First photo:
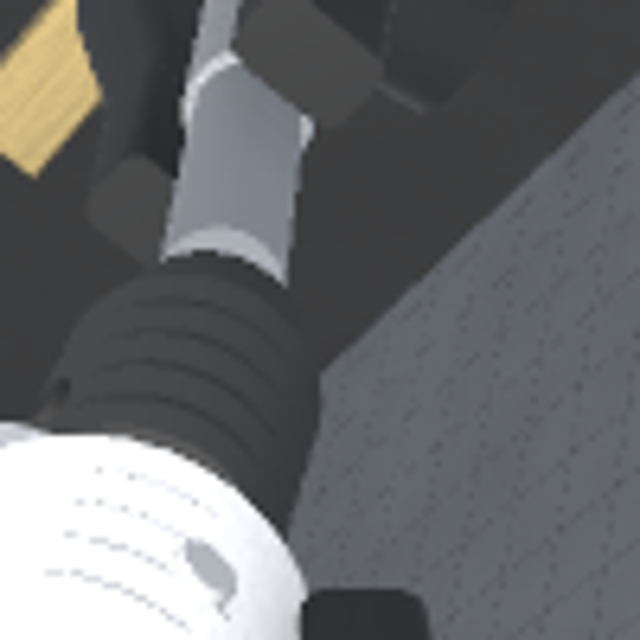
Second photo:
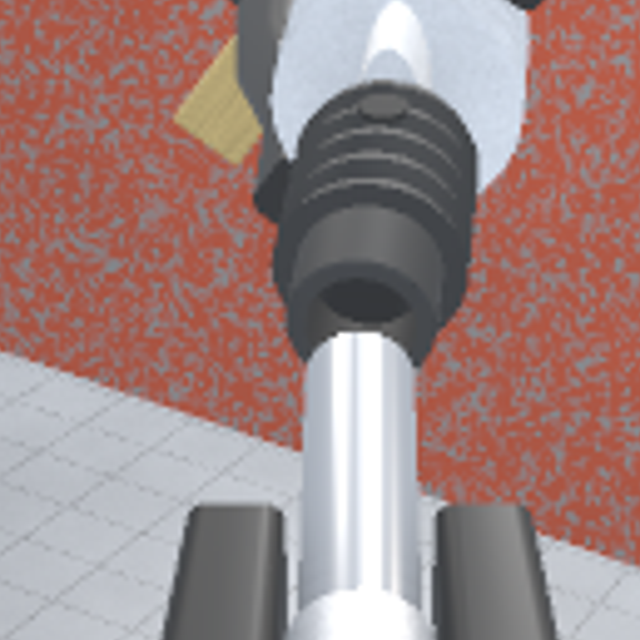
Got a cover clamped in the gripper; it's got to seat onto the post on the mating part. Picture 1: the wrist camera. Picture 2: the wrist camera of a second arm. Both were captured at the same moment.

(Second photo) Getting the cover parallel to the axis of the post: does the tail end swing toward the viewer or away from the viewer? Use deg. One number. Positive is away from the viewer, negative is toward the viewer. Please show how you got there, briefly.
Leading end at (360, 326)
50 mm back along its center line: (402, 73)
If it were straight, that would be at (360, 95)
The difference has a component of 22.9 px toward the viewer
At about 8.43 px/mm, that's 22.9 / 8.43 = 2.7 mm
Its tail end leans asin(2.7 / 50) = 3° that way, so its leading end points away from the viewer
Answer: 3
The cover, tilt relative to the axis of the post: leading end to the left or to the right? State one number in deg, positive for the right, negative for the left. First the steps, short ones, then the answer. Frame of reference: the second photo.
Leading end at (360, 326)
50 mm back along its center line: (402, 73)
If it were straight, that would be at (360, 95)
The difference has a component of 42.1 px to the right
At about 9.18 px/mm, that's 42.1 / 9.18 = 4.6 mm
Its tail end leans asin(4.6 / 50) = 5° that way, so its leading end points to the left
Answer: -5
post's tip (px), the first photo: (220, 287)
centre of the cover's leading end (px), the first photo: (212, 336)
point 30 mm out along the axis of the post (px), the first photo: (192, 457)
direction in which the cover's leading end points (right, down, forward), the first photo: [0.21, -0.47, 0.86]
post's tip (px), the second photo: (359, 378)
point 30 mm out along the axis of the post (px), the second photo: (359, 220)
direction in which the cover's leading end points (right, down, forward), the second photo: [-0.09, 0.59, -0.80]
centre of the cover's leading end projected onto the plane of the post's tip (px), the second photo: (360, 379)
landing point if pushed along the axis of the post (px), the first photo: (220, 288)
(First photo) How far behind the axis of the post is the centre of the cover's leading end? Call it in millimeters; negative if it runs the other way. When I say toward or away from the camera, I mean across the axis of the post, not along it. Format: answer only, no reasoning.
0.1
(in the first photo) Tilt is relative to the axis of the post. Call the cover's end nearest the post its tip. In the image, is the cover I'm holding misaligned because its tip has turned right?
Yes
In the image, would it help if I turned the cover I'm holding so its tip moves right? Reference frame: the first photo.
No
